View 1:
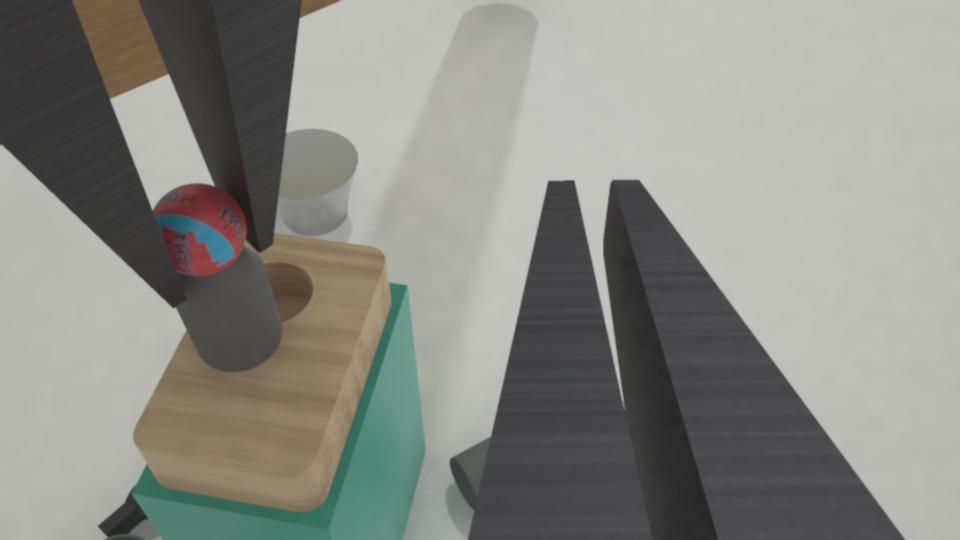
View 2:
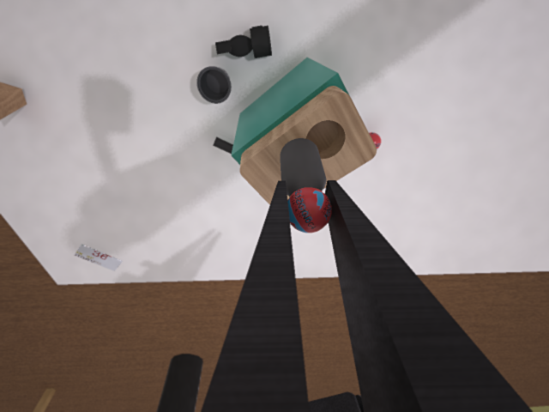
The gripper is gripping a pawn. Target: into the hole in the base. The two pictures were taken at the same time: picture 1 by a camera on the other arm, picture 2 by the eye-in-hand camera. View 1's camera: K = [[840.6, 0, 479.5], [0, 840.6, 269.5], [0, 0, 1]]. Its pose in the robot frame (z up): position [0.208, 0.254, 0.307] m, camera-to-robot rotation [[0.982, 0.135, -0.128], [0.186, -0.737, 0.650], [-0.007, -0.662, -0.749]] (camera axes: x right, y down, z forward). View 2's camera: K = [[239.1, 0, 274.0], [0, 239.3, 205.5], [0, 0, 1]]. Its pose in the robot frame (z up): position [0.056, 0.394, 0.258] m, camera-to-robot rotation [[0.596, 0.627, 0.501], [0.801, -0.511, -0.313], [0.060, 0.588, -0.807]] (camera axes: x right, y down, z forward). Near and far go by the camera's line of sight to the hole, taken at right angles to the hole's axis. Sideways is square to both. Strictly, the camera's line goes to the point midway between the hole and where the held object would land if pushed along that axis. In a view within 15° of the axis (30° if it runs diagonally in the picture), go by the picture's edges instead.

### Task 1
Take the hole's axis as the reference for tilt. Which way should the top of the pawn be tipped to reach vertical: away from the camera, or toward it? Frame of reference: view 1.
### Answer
away
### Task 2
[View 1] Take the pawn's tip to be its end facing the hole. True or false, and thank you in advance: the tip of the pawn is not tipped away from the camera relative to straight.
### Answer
False
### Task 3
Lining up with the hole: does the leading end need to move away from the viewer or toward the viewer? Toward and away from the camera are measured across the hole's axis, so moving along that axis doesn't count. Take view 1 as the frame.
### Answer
away
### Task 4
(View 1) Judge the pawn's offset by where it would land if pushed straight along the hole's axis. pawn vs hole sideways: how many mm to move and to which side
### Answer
12 mm, right
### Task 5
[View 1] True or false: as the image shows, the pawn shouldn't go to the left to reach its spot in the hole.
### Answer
True
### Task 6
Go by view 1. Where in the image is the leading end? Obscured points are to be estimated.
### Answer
(239, 334)
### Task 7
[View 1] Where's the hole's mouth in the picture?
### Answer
(271, 292)
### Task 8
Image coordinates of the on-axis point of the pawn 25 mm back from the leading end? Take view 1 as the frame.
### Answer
(219, 283)
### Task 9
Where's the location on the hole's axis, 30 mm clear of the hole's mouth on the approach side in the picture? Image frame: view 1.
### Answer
(249, 217)
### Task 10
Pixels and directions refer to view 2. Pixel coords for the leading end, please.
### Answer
(299, 155)
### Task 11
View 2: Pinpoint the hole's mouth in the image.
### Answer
(325, 140)
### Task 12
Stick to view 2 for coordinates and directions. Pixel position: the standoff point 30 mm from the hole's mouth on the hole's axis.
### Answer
(339, 163)
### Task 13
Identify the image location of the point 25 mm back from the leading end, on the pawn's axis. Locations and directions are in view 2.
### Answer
(303, 181)
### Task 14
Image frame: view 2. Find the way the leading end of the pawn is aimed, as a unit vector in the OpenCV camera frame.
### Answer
[-0.01, -0.68, 0.73]
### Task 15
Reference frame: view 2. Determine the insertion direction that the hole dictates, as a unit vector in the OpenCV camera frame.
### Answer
[-0.06, -0.59, 0.81]
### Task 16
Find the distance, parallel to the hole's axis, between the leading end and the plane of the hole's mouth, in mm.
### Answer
2 mm
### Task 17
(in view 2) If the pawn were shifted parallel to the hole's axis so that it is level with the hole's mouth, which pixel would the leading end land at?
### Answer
(298, 154)
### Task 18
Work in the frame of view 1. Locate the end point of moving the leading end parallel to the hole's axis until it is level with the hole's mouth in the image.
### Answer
(240, 339)
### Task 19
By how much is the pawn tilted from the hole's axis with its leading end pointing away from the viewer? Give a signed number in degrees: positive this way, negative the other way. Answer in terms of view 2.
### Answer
-5
